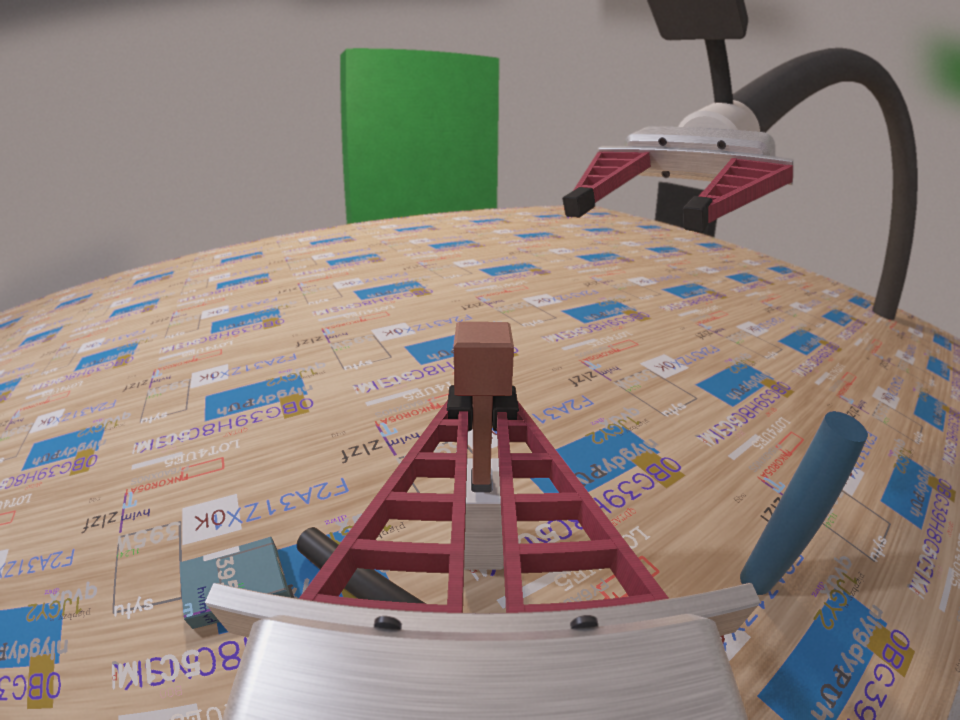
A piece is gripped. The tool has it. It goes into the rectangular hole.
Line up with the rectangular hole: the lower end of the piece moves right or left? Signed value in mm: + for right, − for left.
+0.2
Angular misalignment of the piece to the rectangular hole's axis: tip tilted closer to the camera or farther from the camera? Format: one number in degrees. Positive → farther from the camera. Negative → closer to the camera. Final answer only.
0.0
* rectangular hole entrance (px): (481, 479)
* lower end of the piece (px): (481, 474)
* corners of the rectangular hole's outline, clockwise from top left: (471, 466), (492, 466), (493, 492), (470, 492)
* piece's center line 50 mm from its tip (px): (483, 353)
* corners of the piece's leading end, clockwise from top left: (475, 464), (487, 464), (488, 484), (474, 484)
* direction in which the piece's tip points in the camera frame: [-0.01, 0.88, 0.47]
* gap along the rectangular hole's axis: 3.1 mm
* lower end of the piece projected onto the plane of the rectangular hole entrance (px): (481, 480)
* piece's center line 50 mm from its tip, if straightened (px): (482, 353)
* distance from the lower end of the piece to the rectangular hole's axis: 0.7 mm
